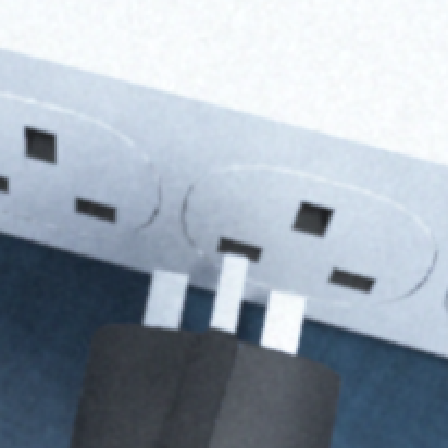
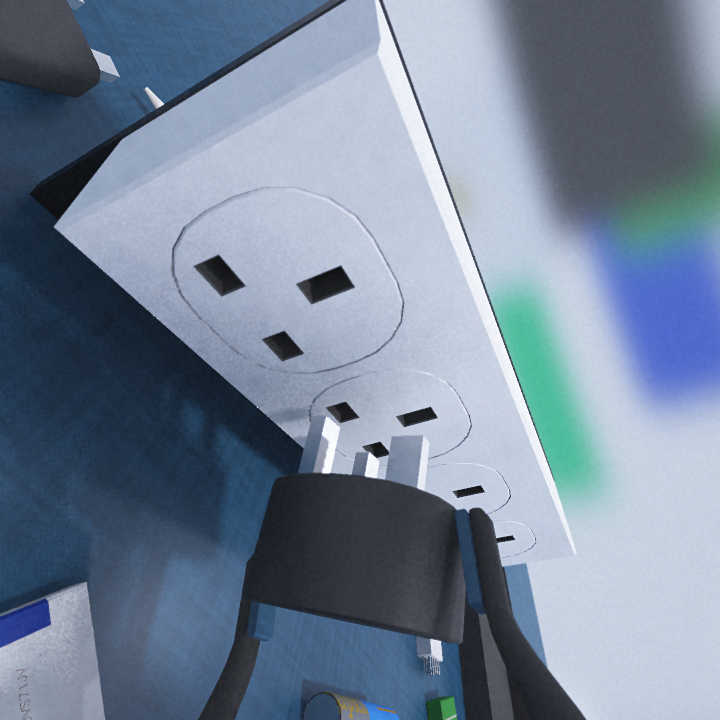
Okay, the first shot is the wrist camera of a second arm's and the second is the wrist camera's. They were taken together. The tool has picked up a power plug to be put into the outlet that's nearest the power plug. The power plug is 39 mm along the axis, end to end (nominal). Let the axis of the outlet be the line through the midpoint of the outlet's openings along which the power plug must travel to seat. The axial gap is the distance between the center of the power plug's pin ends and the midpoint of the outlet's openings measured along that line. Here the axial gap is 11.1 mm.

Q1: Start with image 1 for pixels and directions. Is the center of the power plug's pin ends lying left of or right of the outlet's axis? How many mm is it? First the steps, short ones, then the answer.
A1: Leading end at (232, 271), outlet at (304, 240)
Gap along the axis ≈ 11.1 mm
Pushed straight in, it lands at (247, 220)
Its miss has a component of 60.6 px left
Scale that way ≈ 5.49 px/mm
Offset = 60.6 / 5.49 = 11.0 mm
Answer: 11.0 mm left

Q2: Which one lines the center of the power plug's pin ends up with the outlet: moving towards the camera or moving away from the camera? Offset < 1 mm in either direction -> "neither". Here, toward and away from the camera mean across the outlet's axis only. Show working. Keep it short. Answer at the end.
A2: Image 1: leading end at (232, 271), outlet at (304, 240)
Image 2: leading end at (382, 438), outlet at (391, 424)
Let g be the gap along the axis, d the offset away from image 1's camera, and s the offset to the right in image 1
s ≈ -11.0 mm
In image 1 it looks 8.3 mm out along the axis: 0.85 g + 0.52 d + 0.02 s = 8.3
In image 2 it looks -2.5 mm across the axis (right is positive): -0.93 d + 0.38 s = -2.5
Solving: g = 11.1 mm, d = -1.8 mm
Answer: Away

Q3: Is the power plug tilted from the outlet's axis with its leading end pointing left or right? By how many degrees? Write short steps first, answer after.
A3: Leading end at (232, 271)
10 mm back along its center line: (222, 324)
If it were straight, that would be at (219, 318)
The difference has a component of 4.5 px right
At about 5.68 px/mm, that's 4.5 / 5.68 = 0.8 mm
Its rear end leans asin(0.8 / 10) = 5° that way, so its leading end points left
Answer: 5 degrees left

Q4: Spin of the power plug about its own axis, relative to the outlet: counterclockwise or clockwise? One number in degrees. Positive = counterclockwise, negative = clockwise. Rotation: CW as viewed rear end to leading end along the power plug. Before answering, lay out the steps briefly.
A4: Across its leading end, its midline runs from (155, 256) to (311, 285)
Matched to the outlet, that would run from (155, 256) to (310, 286)
So it's rolled about 1° counterclockwise
Answer: 1

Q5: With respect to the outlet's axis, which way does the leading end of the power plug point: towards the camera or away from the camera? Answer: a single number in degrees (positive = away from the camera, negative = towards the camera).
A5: -15

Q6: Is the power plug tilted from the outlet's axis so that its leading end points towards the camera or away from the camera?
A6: Towards
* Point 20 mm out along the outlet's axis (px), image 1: (280, 334)
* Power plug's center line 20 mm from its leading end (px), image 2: (368, 522)
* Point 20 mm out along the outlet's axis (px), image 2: (396, 492)
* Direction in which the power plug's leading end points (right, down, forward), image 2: [0.18, -0.85, 0.50]
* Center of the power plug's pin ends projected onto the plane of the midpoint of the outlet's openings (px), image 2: (380, 401)

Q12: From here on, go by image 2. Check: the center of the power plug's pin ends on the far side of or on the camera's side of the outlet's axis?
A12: Camera's side

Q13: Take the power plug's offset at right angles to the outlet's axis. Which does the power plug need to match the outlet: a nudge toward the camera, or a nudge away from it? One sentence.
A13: It needs a nudge away from the camera.

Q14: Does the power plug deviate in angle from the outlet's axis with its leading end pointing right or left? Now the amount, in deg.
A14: 12 degrees right

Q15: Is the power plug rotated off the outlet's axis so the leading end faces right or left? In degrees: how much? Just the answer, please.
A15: 12 degrees right
